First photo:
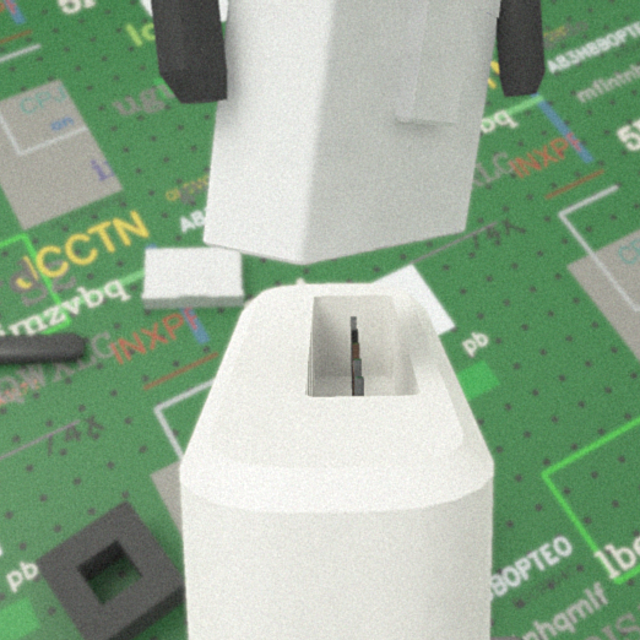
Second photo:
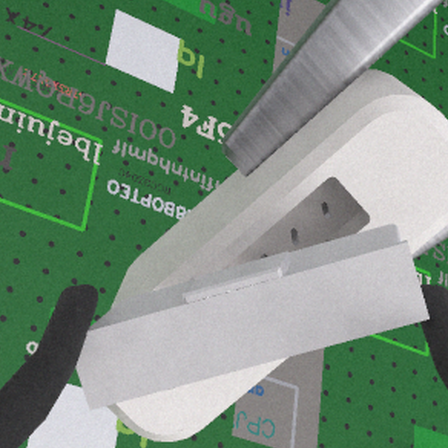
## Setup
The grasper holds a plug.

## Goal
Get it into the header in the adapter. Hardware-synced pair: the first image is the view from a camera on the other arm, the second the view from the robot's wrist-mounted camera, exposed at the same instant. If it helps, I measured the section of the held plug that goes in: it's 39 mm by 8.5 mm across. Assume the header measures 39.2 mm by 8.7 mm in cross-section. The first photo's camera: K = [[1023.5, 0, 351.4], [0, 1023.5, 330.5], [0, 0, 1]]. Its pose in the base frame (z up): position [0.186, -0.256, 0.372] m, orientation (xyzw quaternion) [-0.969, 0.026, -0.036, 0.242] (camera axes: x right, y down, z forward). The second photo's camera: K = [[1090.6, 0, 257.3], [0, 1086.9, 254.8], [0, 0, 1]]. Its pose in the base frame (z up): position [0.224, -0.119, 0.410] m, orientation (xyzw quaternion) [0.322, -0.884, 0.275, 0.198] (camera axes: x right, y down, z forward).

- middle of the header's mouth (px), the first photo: [356, 335]
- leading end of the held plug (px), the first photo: [356, 237]
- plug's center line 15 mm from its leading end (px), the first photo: [379, 64]
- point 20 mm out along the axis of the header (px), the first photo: [354, 116]
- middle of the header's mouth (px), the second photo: [248, 285]
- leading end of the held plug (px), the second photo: [264, 291]
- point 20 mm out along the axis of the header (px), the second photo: [247, 329]
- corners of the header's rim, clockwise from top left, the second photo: [128, 350], [332, 174], [373, 219], [169, 392]
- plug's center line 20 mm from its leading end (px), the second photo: [247, 322]
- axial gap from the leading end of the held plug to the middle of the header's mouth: 9.6 mm
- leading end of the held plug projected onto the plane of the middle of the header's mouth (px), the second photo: [264, 272]
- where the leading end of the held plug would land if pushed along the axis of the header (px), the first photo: [357, 343]

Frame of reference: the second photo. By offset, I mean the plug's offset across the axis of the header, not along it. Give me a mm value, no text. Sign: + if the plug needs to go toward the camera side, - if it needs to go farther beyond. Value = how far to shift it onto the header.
-1.9

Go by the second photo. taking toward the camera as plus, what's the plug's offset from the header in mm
+1.9 mm

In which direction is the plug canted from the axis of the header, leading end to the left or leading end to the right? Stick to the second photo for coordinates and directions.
right

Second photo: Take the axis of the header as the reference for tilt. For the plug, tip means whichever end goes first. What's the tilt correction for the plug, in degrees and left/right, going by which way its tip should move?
6° left

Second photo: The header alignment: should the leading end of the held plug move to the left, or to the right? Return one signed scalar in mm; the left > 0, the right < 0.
2.2

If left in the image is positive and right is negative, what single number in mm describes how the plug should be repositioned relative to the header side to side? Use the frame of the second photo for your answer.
+2.2 mm

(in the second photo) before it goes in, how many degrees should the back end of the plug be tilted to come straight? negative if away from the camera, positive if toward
-6°

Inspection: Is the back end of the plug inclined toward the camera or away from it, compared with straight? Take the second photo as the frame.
The back end is inclined 6° toward the camera.

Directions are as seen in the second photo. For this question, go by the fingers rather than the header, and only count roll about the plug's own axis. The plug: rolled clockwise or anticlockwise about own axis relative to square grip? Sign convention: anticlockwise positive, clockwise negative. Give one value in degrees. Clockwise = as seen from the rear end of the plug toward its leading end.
17

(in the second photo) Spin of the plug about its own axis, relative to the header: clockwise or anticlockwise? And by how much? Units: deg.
clockwise, 25°

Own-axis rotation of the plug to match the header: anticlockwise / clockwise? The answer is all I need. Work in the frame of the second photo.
anticlockwise

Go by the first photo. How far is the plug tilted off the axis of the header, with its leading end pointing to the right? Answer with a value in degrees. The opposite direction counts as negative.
-8

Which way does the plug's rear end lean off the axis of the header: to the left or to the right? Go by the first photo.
right

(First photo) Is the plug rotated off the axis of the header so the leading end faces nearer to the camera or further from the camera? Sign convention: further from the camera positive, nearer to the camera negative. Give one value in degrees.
-1
